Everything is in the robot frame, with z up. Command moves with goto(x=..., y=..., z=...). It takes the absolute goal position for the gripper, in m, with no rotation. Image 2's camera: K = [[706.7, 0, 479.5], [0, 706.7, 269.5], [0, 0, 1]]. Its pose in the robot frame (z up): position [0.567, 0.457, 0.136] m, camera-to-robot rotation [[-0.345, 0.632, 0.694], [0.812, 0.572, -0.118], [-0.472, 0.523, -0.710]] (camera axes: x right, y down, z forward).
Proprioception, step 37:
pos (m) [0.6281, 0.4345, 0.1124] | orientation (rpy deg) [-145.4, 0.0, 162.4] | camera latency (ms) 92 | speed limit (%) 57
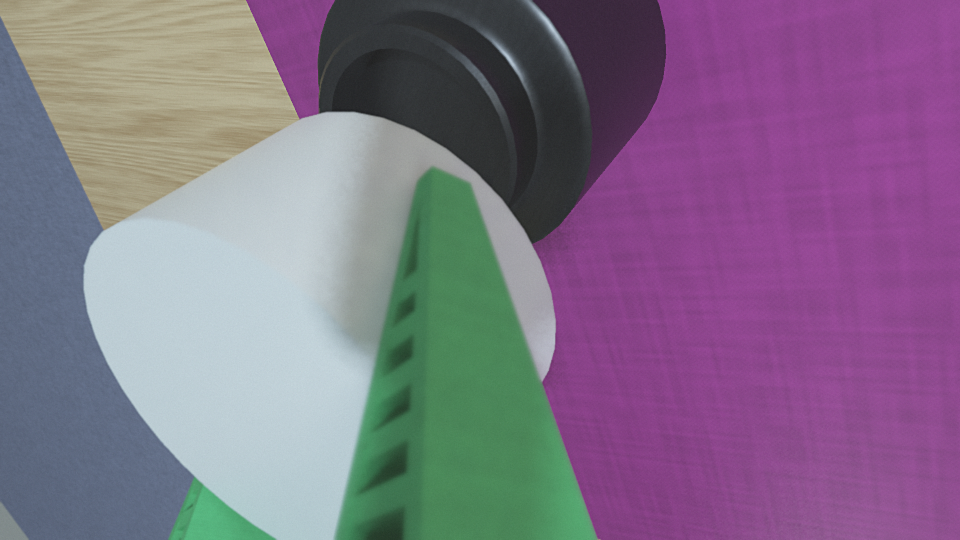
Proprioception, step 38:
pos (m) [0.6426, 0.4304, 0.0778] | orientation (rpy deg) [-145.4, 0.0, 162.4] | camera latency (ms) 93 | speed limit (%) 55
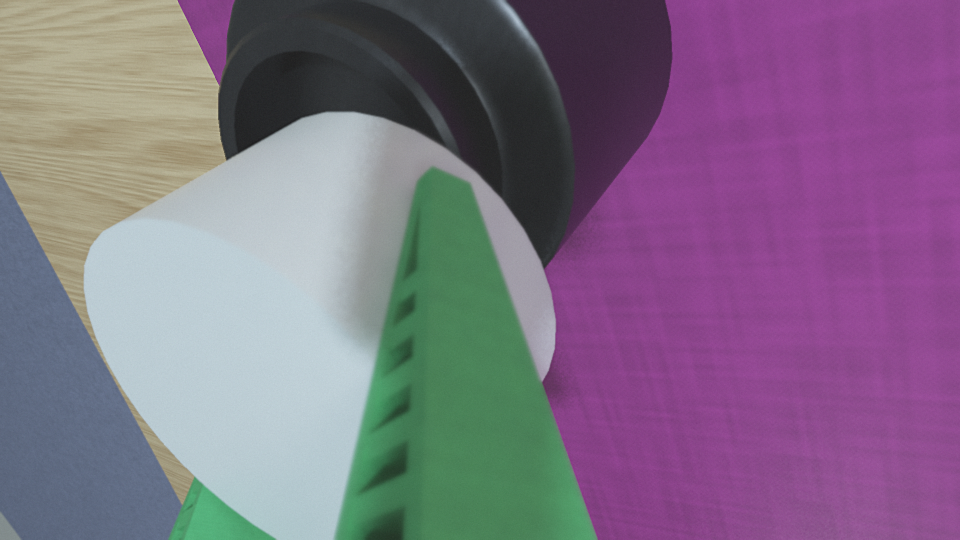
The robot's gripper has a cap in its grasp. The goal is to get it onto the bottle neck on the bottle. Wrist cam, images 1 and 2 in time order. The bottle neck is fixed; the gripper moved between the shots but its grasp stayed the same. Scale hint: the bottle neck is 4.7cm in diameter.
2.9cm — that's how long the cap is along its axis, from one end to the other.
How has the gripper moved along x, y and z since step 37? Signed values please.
[0.0145, -0.0041, -0.0346]

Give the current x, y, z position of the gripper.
[0.6426, 0.4304, 0.0778]

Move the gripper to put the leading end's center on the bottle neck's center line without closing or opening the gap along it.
goto(x=0.6385, y=0.4135, z=0.0778)

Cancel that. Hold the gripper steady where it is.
goto(x=0.6426, y=0.4304, z=0.0778)

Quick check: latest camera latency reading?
93 ms
